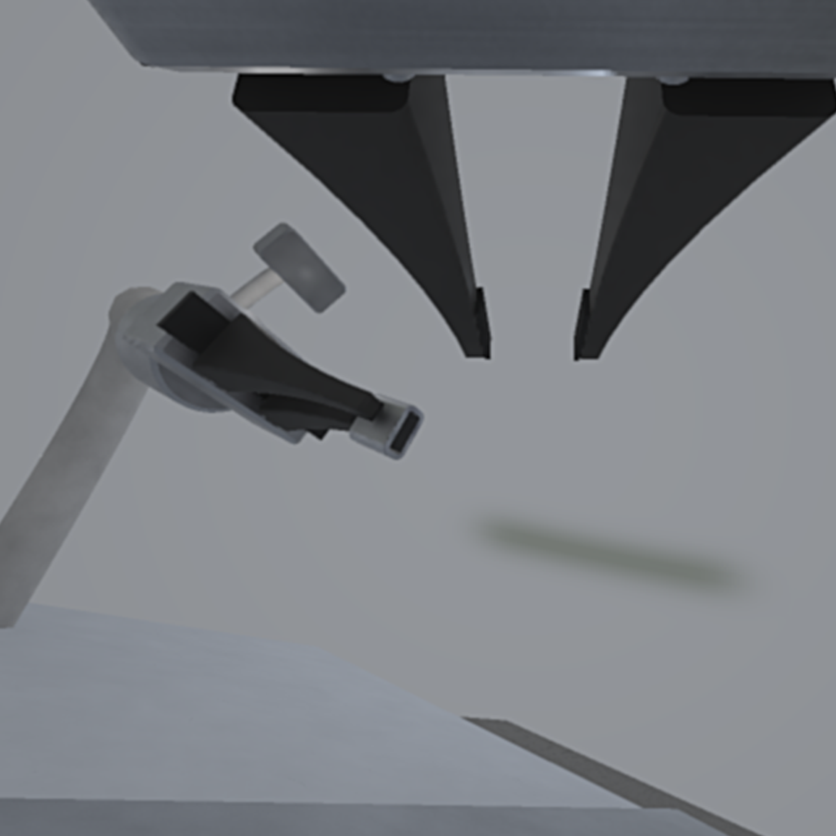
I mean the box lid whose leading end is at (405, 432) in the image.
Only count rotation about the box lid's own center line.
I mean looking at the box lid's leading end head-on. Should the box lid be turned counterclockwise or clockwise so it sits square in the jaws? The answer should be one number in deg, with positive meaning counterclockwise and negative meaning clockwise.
-6.4
